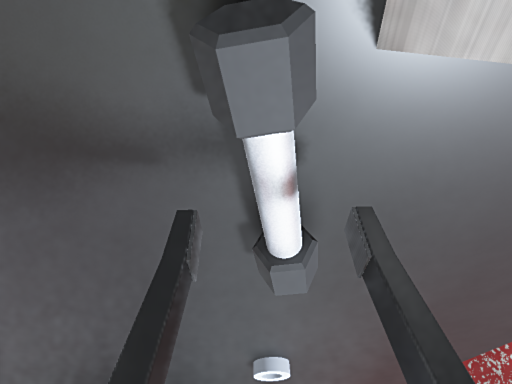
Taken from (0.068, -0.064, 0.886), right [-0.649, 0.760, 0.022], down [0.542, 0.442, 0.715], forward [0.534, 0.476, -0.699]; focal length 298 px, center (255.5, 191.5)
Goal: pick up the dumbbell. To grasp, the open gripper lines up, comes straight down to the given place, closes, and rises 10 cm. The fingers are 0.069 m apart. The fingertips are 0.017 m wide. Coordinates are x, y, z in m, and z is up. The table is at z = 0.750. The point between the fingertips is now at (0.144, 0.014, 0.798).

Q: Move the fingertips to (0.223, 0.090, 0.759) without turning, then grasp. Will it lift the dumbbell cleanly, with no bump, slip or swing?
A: No
